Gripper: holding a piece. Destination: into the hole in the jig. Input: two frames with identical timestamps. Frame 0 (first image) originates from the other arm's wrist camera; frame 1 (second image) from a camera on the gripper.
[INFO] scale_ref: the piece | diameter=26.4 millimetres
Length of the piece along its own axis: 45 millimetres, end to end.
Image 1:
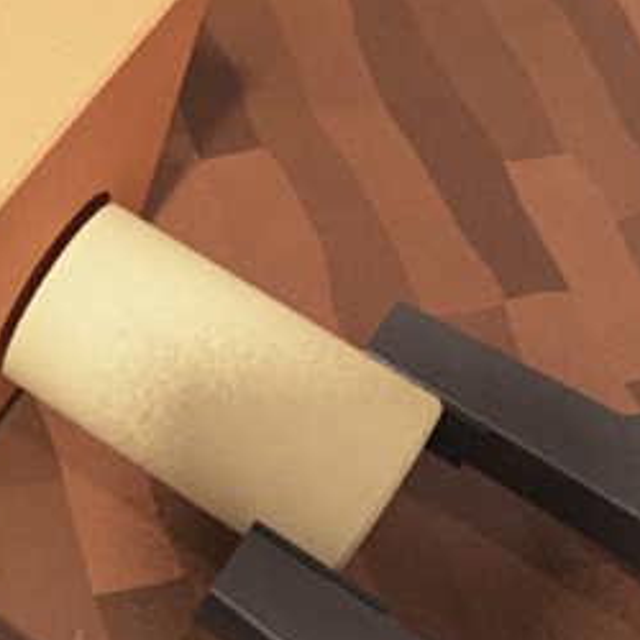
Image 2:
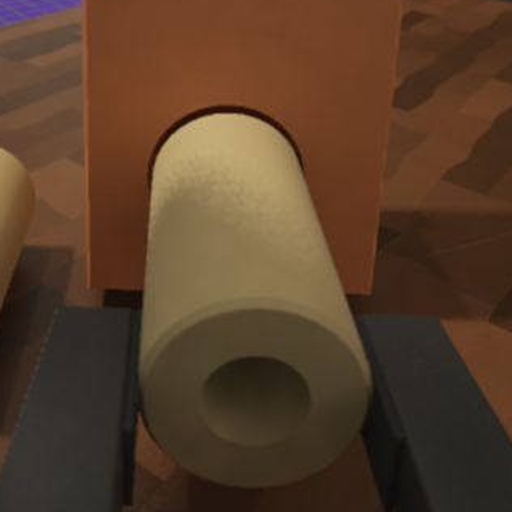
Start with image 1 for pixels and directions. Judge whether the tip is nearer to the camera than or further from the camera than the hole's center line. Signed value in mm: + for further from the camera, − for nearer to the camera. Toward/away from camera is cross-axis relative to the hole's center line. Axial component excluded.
0.0
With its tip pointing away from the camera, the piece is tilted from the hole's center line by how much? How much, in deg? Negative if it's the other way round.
0
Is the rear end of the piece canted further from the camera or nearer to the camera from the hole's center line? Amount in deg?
0°
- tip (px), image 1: (61, 291)
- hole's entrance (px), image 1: (51, 285)
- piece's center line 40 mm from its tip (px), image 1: (343, 469)
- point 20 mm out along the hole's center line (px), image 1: (186, 369)
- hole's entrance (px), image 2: (225, 176)
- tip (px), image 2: (226, 181)
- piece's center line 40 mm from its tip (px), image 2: (249, 363)
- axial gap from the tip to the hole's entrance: 1.5 mm
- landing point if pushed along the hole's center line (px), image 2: (225, 176)
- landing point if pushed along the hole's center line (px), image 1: (51, 284)
